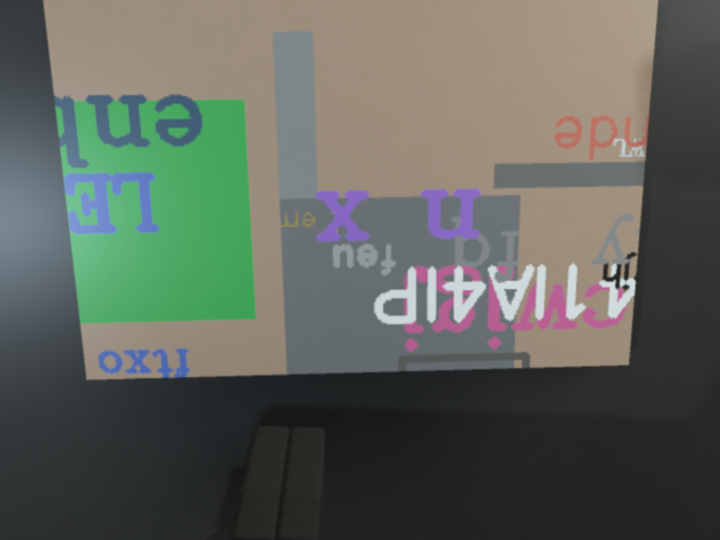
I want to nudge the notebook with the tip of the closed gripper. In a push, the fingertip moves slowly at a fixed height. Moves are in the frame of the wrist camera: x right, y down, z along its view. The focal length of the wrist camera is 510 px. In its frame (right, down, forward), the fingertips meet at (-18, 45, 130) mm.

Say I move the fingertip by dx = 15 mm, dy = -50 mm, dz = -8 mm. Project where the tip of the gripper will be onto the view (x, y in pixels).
(347, 250)

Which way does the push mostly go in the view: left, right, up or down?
up

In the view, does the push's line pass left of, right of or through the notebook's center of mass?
Through it

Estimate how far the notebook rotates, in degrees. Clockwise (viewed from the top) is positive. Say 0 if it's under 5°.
0

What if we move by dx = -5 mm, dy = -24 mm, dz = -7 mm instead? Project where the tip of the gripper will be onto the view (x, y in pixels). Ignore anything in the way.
(268, 358)
